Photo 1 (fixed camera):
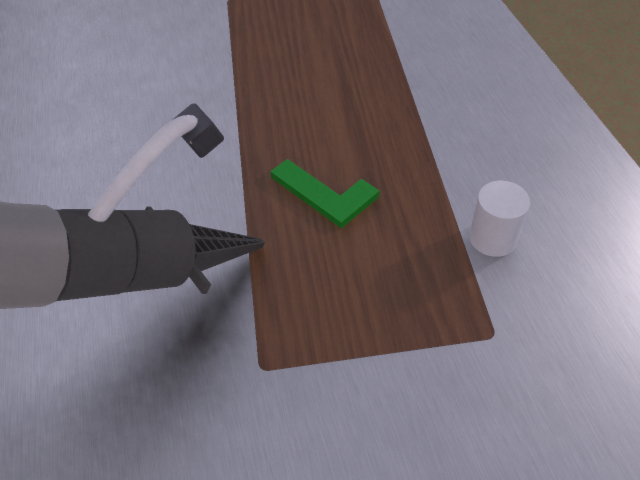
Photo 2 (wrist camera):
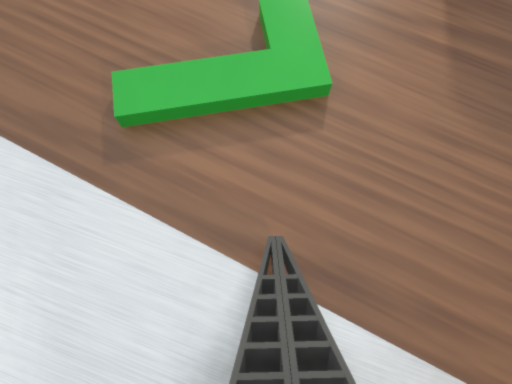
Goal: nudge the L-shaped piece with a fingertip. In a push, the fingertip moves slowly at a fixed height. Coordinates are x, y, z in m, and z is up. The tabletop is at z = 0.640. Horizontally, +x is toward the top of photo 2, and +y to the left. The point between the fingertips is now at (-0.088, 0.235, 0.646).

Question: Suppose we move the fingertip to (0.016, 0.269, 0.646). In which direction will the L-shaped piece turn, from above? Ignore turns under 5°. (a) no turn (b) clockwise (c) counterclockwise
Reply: b
